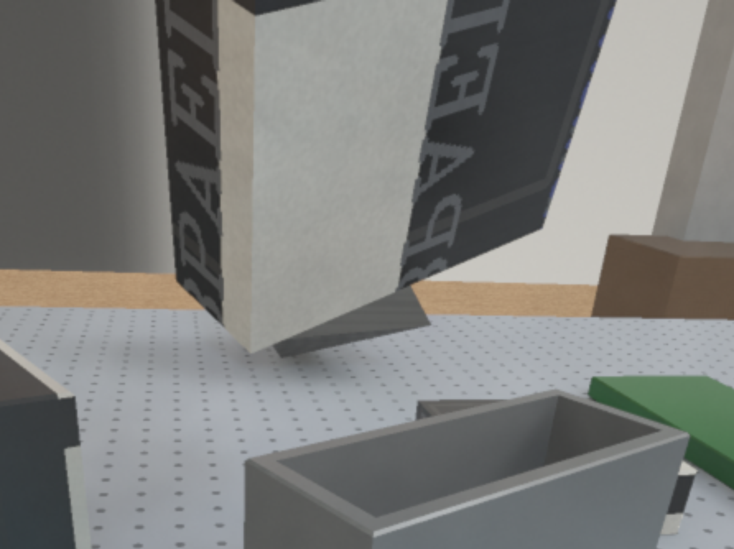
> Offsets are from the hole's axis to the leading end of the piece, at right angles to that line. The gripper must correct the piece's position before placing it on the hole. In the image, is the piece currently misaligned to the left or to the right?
To the left

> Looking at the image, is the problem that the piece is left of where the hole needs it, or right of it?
It's left of it.

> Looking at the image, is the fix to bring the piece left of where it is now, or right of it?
The fix is to bring it right.

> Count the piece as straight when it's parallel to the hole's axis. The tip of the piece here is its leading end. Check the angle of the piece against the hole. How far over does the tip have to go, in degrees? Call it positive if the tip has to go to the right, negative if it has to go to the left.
+5°

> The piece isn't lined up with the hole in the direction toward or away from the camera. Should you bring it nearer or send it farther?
Nearer

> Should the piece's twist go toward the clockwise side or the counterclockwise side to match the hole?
clockwise

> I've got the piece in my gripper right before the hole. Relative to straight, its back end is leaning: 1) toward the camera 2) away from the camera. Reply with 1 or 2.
1

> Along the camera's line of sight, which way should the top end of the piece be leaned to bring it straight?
Away from the camera

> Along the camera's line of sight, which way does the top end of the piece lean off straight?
Toward the camera
